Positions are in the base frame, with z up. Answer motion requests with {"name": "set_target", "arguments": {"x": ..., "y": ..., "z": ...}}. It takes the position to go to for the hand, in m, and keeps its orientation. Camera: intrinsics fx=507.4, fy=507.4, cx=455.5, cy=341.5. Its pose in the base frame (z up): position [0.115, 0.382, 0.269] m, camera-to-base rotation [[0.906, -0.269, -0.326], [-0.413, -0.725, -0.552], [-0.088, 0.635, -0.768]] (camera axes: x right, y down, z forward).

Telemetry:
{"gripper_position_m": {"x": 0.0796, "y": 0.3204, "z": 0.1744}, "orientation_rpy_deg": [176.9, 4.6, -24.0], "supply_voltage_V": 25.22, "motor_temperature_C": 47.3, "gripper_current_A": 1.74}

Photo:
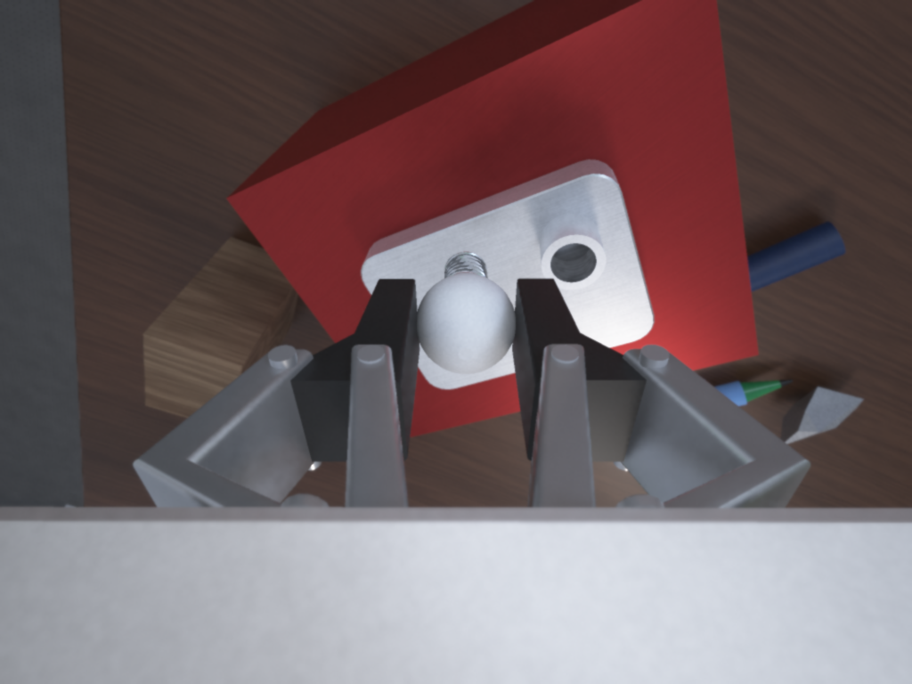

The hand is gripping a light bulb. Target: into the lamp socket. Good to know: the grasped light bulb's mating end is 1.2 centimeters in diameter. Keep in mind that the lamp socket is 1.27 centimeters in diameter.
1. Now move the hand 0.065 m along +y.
{"name": "set_target", "arguments": {"x": 0.0796, "y": 0.3854, "z": 0.1744}}

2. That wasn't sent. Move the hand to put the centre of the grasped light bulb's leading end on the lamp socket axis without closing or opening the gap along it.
{"name": "set_target", "arguments": {"x": 0.1067, "y": 0.3083, "z": 0.1744}}
